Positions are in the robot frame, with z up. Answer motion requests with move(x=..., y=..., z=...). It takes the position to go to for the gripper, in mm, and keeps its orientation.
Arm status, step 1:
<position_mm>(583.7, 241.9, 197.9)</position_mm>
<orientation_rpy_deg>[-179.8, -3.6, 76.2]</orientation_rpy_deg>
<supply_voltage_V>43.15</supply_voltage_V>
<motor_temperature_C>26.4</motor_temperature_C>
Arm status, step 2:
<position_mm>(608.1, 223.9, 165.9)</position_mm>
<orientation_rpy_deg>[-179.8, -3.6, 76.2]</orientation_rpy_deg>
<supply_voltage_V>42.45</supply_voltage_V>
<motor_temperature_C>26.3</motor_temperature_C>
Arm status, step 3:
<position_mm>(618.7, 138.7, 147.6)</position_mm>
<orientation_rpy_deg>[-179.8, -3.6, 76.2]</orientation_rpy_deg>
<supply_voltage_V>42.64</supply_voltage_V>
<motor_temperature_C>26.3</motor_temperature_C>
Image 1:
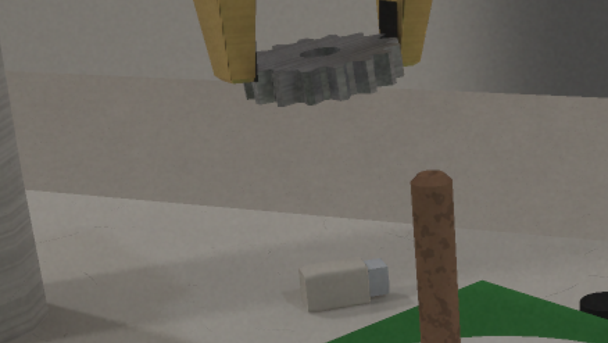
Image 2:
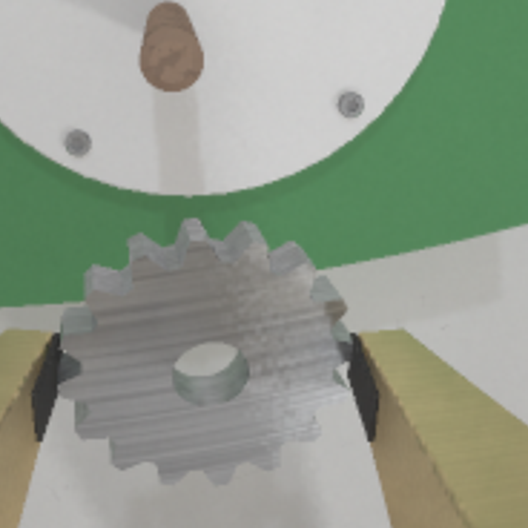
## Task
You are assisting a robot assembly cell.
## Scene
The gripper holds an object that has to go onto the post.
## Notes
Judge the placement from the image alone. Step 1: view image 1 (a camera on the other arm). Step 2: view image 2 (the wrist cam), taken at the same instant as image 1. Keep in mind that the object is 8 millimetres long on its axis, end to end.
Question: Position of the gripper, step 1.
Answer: (583.7, 241.9, 197.9)

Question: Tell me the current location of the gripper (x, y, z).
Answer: (618.7, 138.7, 147.6)
